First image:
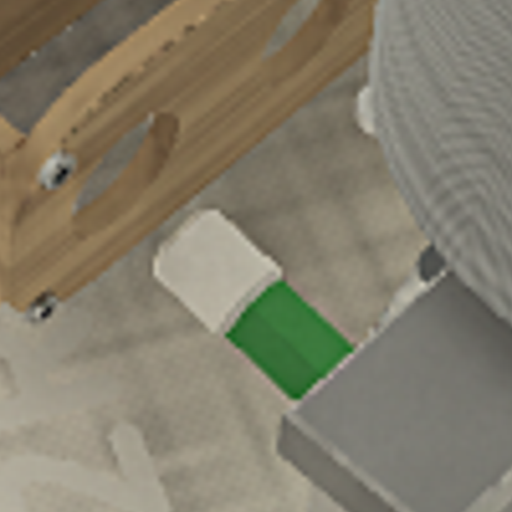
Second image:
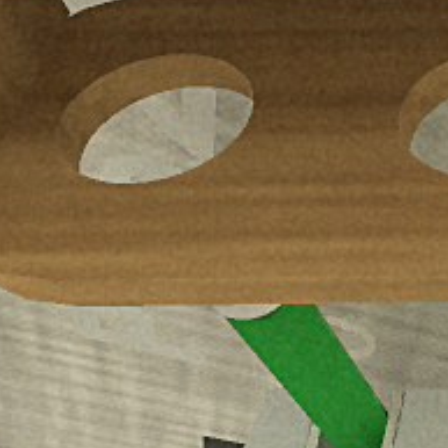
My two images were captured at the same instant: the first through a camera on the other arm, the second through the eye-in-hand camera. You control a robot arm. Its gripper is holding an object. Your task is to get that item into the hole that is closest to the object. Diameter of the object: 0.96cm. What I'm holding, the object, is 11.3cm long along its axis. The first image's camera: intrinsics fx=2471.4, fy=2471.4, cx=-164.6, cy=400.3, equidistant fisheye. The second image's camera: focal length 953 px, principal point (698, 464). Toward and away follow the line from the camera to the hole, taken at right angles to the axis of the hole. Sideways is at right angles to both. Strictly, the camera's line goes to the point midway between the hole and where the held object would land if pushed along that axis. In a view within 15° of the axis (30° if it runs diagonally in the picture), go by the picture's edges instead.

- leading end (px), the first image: (179, 237)
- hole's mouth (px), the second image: (175, 147)
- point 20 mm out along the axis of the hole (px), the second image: (264, 290)
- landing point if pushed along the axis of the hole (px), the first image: (115, 182)
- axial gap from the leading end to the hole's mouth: 9 mm
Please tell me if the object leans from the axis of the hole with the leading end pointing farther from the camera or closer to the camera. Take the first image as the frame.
closer
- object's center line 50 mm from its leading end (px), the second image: (370, 440)
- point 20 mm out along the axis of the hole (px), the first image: (261, 291)
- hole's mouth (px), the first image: (124, 175)
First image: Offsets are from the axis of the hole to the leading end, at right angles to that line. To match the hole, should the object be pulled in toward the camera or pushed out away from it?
Pushed out
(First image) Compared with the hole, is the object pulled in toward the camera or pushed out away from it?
Pulled in
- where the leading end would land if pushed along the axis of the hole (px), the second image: (159, 148)
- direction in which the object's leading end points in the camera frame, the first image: [-0.68, -0.68, 0.28]
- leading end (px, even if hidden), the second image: (206, 222)
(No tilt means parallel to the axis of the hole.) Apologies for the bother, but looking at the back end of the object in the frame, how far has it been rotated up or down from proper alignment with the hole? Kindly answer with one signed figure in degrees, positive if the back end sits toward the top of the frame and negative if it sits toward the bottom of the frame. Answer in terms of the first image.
-3°
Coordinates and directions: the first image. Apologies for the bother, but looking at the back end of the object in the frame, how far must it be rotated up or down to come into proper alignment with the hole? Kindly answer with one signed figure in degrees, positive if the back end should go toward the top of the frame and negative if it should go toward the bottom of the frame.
+3°
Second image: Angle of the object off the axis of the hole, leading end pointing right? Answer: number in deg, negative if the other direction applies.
-4
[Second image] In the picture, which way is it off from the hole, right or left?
left
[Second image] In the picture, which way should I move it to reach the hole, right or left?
right
